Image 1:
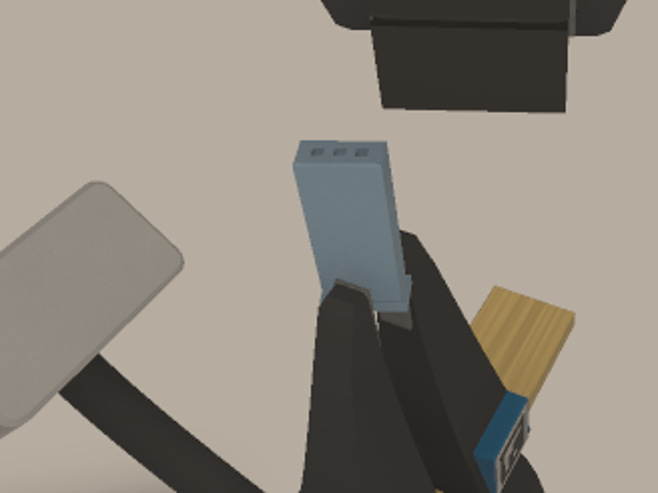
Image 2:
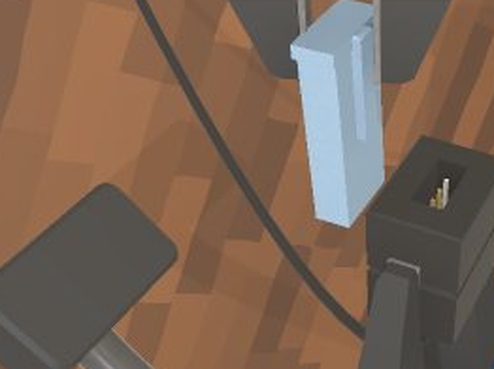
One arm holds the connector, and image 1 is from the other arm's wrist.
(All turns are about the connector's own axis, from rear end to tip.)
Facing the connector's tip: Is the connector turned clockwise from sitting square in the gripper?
No
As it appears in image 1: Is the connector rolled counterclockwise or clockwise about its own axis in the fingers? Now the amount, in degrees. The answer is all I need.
23° counterclockwise
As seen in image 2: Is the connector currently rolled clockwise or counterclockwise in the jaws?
Clockwise
